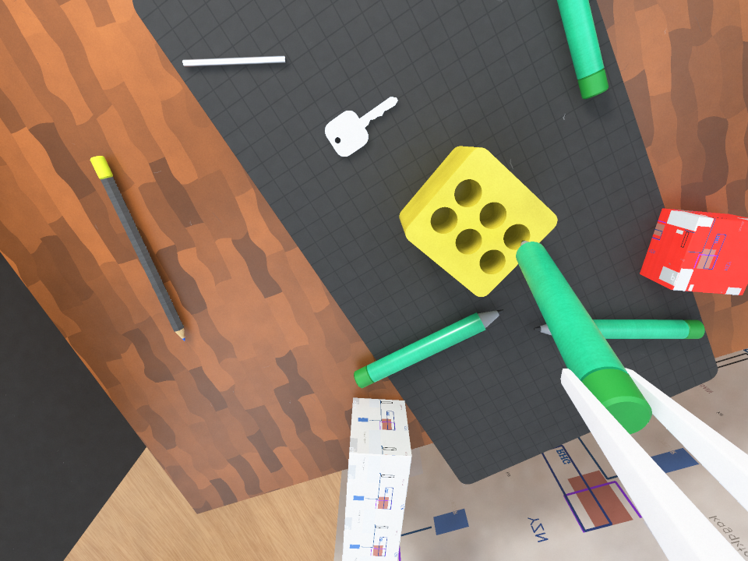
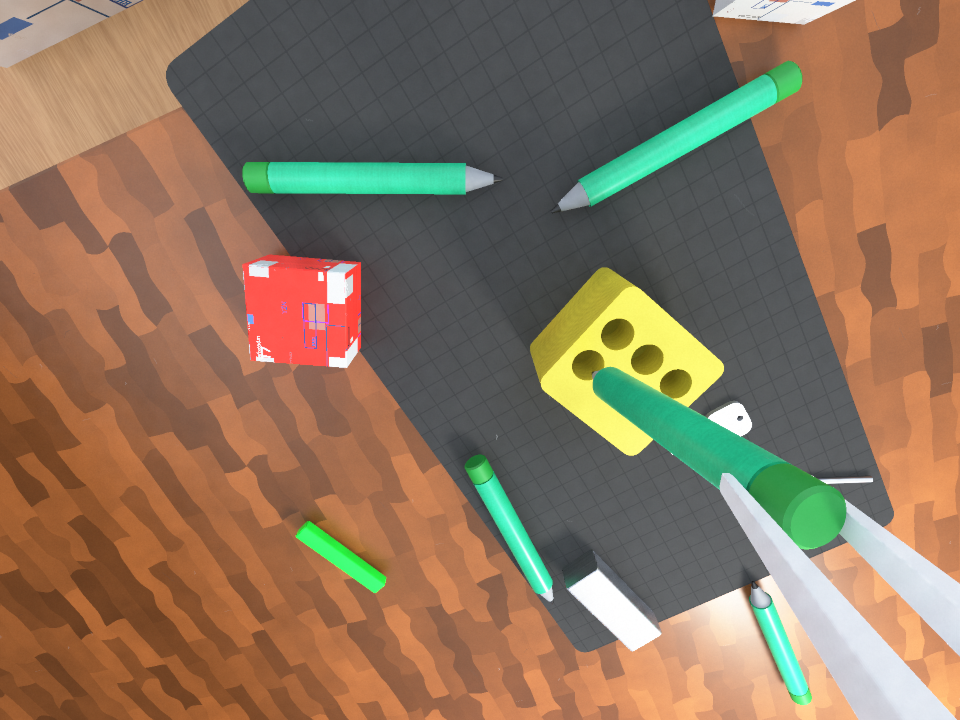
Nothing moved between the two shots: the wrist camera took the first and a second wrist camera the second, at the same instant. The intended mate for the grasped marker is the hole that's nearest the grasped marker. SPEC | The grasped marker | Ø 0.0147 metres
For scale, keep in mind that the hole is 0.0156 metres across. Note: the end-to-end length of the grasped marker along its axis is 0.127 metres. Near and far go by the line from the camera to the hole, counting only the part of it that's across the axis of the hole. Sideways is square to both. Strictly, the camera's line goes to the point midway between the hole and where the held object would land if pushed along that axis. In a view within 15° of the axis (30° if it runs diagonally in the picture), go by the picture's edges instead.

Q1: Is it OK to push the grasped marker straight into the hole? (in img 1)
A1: No. Swing the grasped marker's back end 7.9° to the right and 7.7° toward the top of the picture, pivoting on its leading end. Then guide it straight in.
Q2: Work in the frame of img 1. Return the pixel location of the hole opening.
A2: [516, 237]
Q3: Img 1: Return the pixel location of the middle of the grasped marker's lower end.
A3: [523, 241]
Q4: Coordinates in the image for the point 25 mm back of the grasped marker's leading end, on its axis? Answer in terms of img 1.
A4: [533, 260]
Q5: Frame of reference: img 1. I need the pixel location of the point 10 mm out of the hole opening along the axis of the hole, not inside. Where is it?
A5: [523, 241]
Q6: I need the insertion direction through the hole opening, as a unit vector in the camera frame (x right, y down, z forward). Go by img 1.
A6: [-0.01, -0.35, 0.94]
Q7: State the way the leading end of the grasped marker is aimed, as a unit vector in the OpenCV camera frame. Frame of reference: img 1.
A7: [0.13, -0.47, 0.88]
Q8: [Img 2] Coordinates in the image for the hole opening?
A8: [588, 365]
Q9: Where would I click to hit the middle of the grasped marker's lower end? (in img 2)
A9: [592, 373]
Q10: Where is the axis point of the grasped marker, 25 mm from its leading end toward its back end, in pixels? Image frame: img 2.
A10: [615, 387]
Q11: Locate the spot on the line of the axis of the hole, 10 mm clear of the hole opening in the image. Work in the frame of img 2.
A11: [592, 373]
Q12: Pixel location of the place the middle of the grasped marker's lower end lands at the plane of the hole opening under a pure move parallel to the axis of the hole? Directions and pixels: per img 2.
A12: [588, 365]
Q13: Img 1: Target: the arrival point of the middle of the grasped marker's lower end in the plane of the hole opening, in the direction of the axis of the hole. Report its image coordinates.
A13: [516, 237]
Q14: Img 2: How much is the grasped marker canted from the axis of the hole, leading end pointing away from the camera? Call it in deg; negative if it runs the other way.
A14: +2.3
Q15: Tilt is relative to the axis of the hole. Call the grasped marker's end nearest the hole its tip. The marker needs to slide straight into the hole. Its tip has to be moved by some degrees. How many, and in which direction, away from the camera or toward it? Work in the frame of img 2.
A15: 2.3 degrees, toward the camera.
